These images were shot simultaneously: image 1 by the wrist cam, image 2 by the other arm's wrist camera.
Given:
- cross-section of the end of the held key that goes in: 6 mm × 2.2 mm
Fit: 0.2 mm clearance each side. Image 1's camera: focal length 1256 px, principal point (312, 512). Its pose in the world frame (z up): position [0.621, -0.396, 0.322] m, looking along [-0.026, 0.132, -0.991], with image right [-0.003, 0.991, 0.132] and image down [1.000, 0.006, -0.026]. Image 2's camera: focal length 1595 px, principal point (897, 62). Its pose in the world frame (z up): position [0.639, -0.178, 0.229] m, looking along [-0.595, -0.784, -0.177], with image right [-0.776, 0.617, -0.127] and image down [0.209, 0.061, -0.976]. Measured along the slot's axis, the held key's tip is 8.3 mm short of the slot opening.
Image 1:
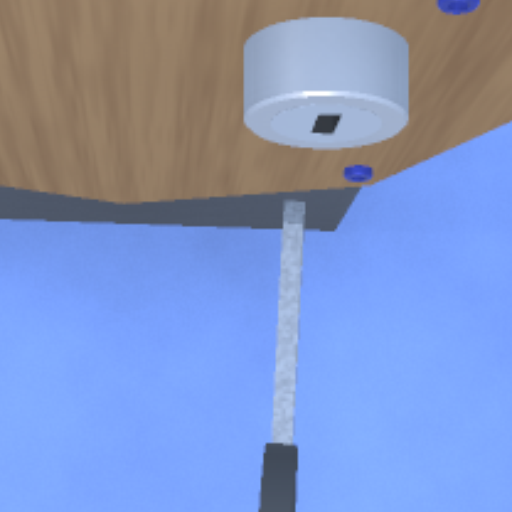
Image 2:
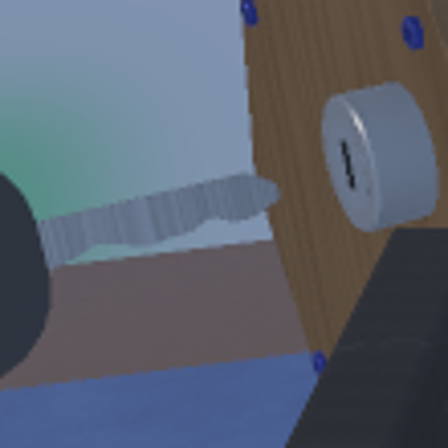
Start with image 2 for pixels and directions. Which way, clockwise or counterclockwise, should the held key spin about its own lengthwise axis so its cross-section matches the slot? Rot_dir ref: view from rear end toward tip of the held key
Clockwise
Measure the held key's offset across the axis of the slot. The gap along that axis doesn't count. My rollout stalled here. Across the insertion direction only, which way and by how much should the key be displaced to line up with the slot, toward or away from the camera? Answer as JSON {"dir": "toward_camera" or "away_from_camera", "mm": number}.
{"dir": "toward_camera", "mm": 3.4}
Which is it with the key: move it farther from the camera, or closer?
Move it closer to the camera, 3.4 mm.
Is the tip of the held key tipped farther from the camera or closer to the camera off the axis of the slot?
Closer
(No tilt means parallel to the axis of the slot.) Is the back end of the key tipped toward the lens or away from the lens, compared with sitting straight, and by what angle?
Away from the lens, 3°
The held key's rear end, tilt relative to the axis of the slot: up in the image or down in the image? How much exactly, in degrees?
1 degree up
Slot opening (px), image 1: (326, 123)
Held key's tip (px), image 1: (294, 203)
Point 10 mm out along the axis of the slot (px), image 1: (325, 216)
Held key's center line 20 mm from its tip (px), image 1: (285, 387)
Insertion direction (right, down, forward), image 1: [0.00, -1.00, 0.03]
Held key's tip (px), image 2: (276, 190)
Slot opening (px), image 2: (348, 164)
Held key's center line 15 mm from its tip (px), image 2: (147, 222)
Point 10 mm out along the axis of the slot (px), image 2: (267, 185)
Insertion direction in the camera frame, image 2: [0.78, -0.21, 0.59]
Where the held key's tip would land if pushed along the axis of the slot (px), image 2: (342, 173)
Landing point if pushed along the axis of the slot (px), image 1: (295, 127)
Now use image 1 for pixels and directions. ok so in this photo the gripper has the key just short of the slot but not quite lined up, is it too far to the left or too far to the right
too far to the left
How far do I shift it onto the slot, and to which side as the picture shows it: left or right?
3.3 mm to the right
